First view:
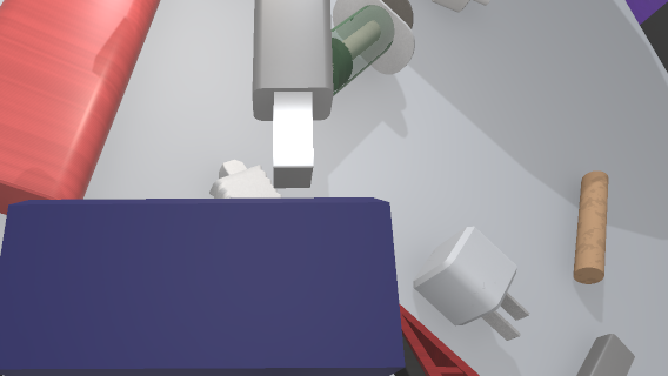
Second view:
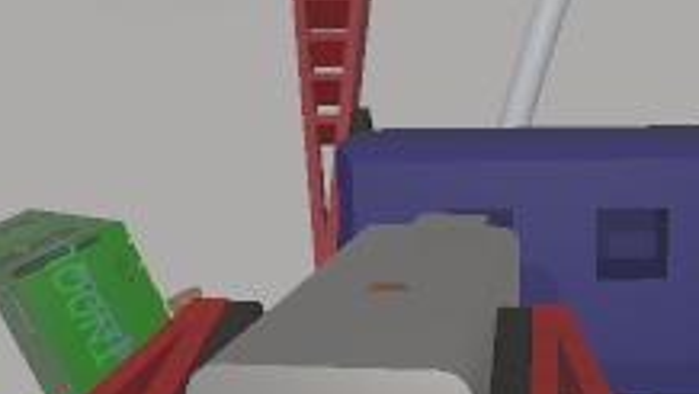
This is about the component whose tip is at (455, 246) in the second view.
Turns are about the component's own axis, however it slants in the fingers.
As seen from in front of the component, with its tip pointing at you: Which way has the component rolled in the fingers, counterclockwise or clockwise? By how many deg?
0°
